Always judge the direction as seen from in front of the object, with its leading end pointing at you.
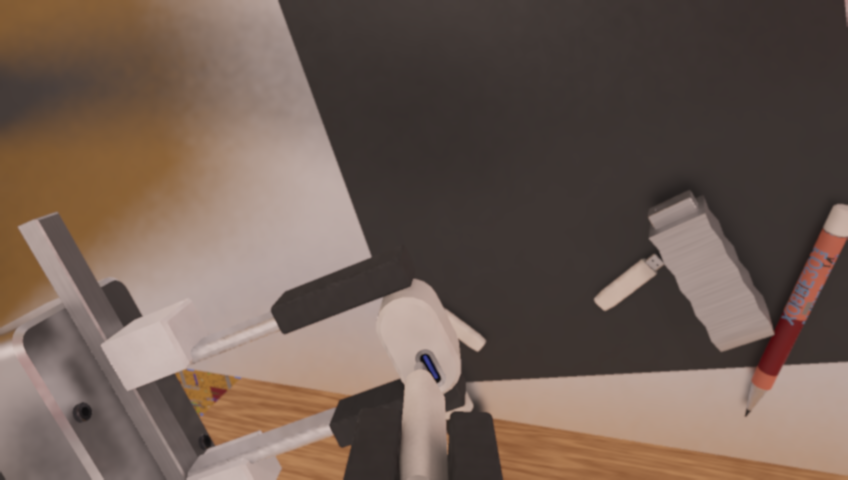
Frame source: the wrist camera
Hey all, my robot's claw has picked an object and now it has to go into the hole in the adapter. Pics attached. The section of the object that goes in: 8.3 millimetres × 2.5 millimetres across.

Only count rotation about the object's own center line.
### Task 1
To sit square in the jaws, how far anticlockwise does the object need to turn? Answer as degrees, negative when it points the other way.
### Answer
32
